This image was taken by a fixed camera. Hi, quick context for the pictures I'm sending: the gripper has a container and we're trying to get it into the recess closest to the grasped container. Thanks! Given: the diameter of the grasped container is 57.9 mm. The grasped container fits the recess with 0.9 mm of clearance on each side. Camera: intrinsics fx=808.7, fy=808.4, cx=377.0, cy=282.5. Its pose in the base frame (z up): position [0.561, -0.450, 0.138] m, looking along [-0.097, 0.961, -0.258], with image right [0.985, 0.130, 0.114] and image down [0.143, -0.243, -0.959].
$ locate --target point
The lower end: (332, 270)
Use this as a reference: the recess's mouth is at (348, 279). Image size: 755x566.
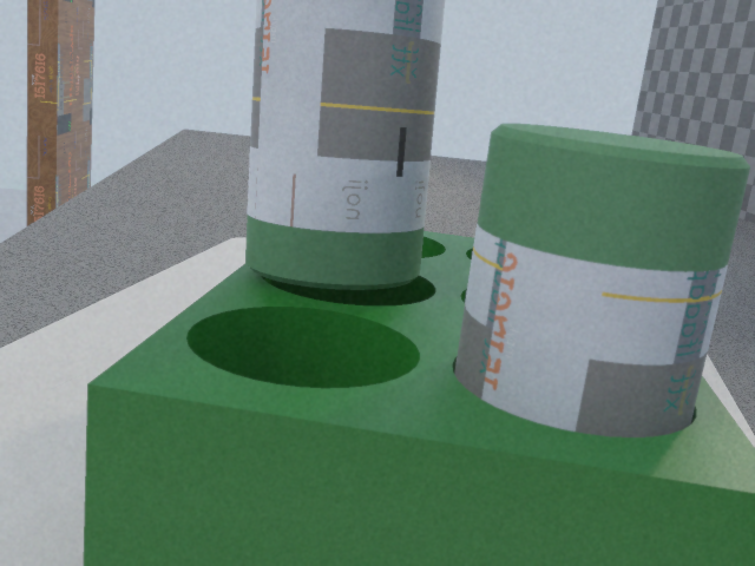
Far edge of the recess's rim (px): (349, 258)
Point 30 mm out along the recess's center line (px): (358, 191)
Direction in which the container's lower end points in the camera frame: [-0.08, 0.97, 0.21]
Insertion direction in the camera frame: [-0.11, 0.96, 0.26]
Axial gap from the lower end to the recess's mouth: 3.4 mm
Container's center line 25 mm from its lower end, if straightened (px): (340, 196)
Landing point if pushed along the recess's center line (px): (331, 280)
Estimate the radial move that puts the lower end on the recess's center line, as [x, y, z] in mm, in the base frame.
[4.9, 4.9, 0.0]
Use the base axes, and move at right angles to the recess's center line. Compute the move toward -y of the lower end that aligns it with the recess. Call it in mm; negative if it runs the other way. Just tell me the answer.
-4.9
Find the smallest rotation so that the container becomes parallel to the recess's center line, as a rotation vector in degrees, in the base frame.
[2, 2, 0]
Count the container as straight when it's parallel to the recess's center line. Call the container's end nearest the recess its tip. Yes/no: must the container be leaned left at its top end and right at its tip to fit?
no
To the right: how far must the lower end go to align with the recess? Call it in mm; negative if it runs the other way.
5.5
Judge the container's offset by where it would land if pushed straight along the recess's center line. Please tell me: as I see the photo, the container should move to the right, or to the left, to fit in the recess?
To the right
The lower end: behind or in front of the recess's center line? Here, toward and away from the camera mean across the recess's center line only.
In front
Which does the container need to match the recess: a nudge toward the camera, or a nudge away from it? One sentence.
It needs a nudge away from the camera.
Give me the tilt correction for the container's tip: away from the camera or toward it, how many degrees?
Away from the camera, 3°
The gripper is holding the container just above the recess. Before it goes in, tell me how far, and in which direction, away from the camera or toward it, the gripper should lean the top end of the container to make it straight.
3 degrees, toward the camera
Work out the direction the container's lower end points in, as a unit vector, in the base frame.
[0.04, -0.04, -1.00]
